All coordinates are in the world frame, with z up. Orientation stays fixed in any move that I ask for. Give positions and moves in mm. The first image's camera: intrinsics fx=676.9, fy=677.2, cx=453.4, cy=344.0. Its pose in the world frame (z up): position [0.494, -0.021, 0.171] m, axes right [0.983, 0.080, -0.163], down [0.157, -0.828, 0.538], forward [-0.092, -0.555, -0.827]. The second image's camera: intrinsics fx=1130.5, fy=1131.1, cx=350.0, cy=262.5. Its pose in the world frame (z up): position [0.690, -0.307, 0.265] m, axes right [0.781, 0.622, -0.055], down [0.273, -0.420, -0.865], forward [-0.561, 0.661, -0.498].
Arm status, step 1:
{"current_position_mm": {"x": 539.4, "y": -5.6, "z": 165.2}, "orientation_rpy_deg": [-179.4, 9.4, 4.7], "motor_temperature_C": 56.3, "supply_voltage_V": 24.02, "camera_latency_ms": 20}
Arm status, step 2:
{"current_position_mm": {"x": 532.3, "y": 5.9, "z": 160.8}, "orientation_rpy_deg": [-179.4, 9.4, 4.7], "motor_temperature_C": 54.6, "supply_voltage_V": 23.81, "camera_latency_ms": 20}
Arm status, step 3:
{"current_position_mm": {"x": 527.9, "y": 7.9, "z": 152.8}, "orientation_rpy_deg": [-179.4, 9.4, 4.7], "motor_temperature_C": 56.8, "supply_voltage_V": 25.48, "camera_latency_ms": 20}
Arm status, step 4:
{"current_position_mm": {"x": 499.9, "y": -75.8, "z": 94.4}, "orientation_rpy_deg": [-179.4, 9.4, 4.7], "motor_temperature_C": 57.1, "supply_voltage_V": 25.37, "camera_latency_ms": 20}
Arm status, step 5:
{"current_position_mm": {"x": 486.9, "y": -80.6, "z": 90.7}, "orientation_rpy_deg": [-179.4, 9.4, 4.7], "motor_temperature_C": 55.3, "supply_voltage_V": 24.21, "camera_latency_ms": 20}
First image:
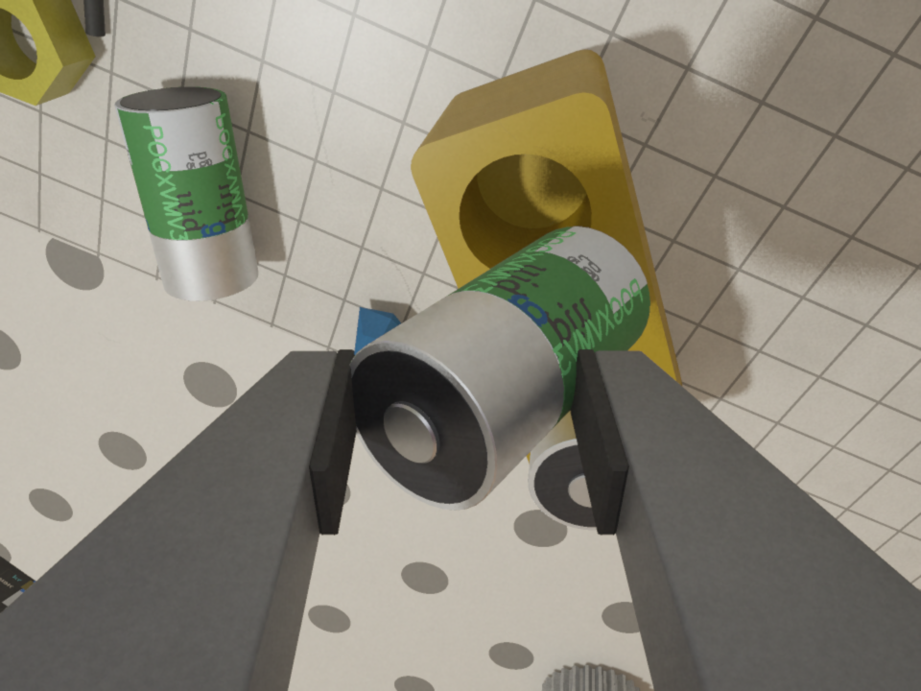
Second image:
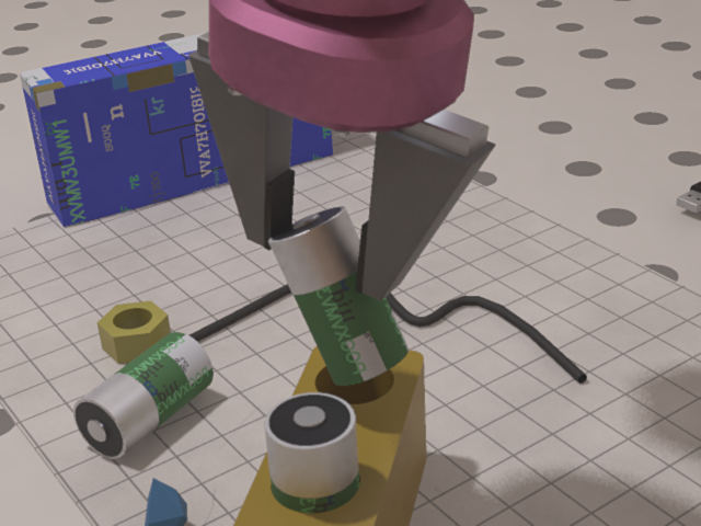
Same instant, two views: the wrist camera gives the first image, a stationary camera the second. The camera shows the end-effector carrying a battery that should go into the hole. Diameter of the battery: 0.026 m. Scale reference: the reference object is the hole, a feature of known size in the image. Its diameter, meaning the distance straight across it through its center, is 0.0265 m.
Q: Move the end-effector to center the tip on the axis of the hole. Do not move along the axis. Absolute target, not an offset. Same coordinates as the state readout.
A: {"x": 473.8, "y": -74.0, "z": 90.7}
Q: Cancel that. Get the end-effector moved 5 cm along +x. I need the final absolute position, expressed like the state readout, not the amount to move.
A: {"x": 536.9, "y": -80.6, "z": 90.7}
